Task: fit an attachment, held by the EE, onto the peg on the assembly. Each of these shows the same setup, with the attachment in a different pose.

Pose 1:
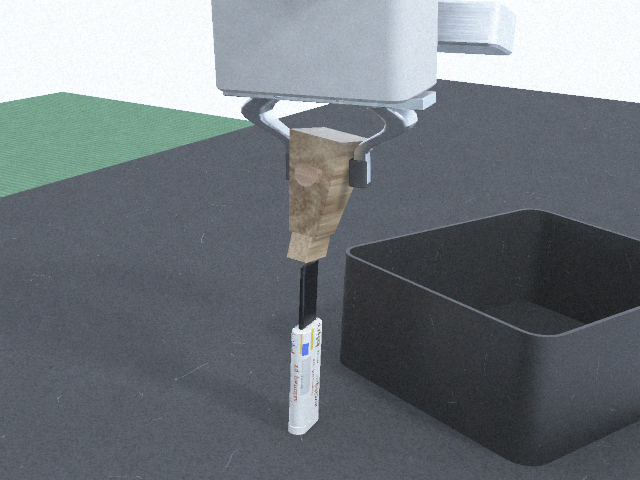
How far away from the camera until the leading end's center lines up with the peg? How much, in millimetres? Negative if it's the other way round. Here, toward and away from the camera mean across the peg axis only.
3.7
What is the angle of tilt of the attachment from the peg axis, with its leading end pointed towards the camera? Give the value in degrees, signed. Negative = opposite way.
5
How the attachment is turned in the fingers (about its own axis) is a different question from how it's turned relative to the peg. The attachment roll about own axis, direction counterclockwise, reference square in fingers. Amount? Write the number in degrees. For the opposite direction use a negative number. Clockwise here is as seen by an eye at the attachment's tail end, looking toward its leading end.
1
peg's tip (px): (309, 261)
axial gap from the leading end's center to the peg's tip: 4.0 mm

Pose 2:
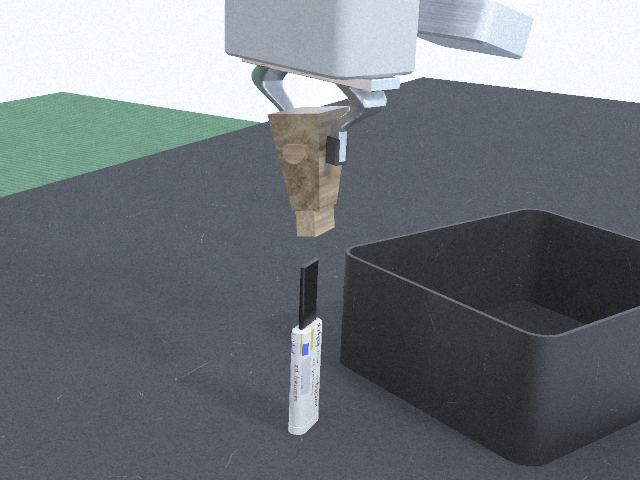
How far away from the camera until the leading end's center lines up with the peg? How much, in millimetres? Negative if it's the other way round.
-16.0
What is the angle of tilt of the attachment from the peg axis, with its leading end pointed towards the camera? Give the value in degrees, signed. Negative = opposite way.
6
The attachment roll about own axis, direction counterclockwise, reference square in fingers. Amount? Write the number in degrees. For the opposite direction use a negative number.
28
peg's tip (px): (309, 261)
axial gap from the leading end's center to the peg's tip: 12.0 mm

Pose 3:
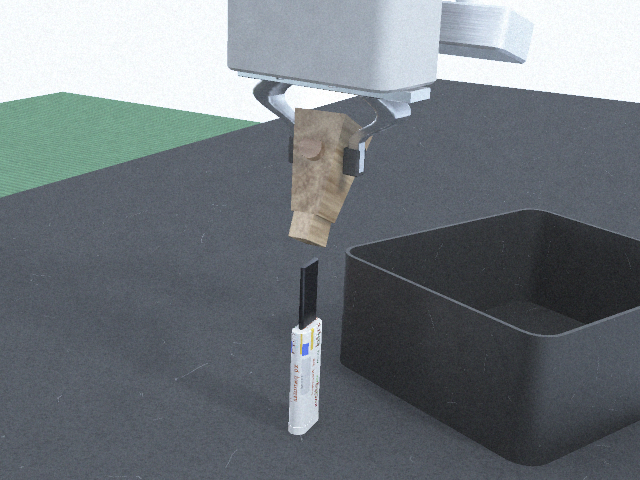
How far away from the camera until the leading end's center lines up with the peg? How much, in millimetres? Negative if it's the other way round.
0.5
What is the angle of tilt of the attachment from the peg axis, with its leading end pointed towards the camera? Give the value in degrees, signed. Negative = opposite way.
23
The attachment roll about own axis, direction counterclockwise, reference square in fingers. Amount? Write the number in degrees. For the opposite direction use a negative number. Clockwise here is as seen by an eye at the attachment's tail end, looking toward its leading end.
10
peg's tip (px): (309, 261)
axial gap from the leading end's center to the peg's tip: 11.3 mm

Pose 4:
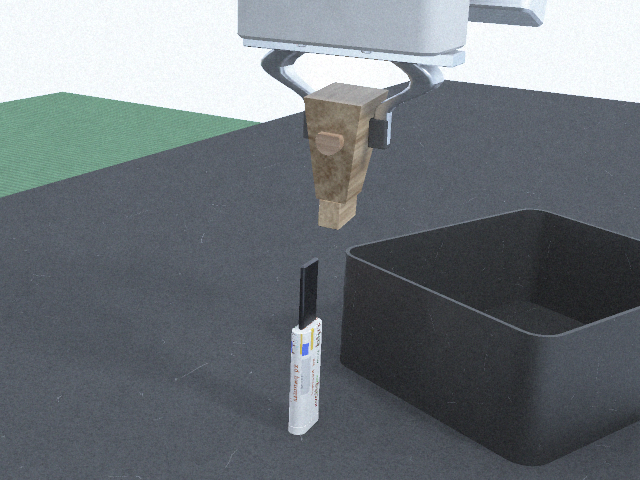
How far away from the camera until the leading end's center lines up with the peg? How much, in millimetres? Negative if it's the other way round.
11.4
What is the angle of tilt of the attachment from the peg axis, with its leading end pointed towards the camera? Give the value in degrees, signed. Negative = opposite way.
-3
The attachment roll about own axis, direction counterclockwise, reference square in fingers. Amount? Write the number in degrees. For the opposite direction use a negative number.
4
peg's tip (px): (309, 261)
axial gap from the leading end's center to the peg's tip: 27.7 mm

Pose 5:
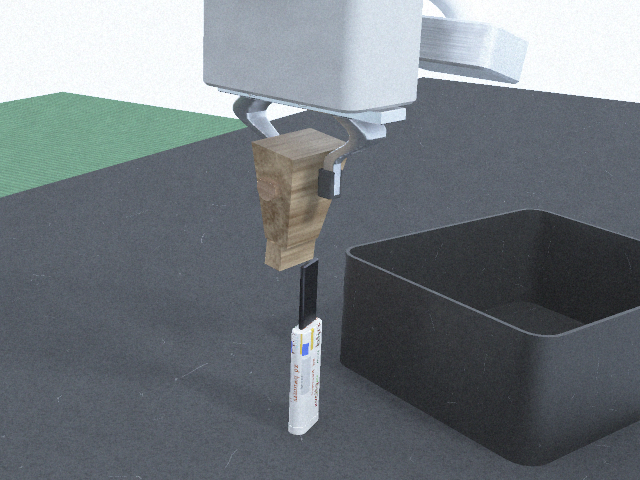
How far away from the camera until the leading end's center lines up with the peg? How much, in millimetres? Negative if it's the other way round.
3.9
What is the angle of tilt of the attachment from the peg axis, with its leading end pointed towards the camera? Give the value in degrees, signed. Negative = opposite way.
-7
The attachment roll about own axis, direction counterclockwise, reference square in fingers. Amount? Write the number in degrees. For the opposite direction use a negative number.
0
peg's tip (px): (309, 261)
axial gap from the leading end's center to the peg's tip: 1.3 mm

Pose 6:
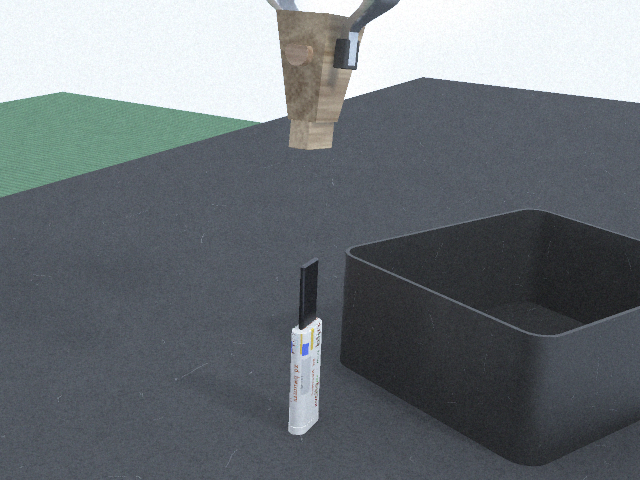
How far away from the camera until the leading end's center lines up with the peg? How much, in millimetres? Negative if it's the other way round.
4.3
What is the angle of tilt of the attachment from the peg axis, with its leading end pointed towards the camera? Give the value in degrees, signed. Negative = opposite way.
7
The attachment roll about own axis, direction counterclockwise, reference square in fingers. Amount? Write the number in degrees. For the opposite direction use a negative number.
24
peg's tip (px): (309, 261)
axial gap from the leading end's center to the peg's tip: 64.2 mm

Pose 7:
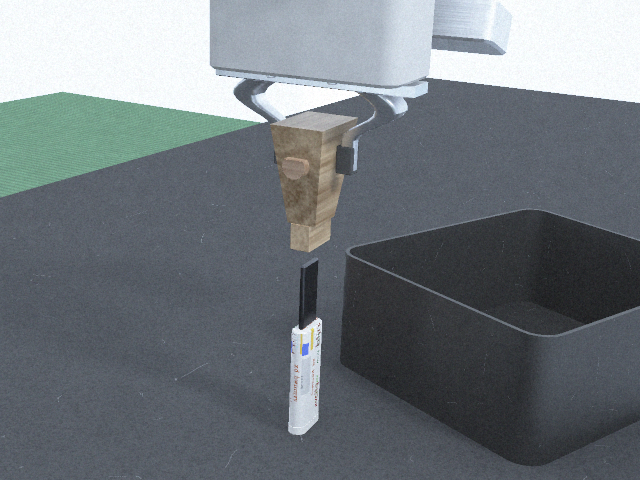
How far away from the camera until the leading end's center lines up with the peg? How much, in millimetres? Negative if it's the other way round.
0.0
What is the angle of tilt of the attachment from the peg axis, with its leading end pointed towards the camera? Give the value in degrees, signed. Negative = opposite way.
0
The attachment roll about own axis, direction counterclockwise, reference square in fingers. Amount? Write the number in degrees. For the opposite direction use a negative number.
0
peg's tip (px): (309, 261)
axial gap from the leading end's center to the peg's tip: 10.2 mm

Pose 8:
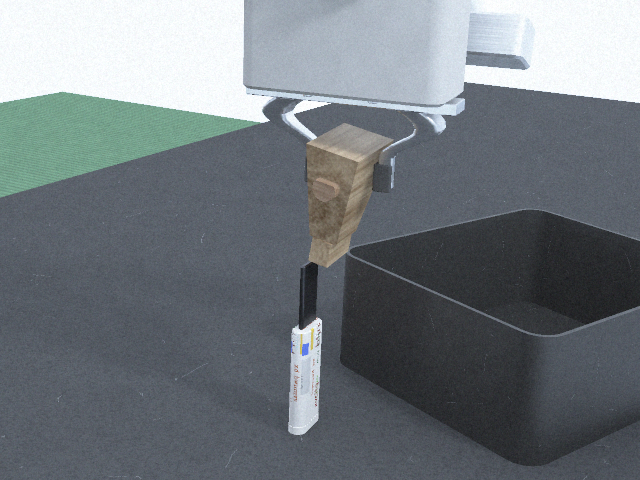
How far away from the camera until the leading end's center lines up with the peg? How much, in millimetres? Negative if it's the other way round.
-2.1
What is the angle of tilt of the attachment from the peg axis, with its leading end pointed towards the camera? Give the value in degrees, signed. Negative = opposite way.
-9
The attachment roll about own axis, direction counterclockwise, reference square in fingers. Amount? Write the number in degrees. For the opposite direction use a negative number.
-7
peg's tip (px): (309, 261)
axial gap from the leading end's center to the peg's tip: 3.2 mm
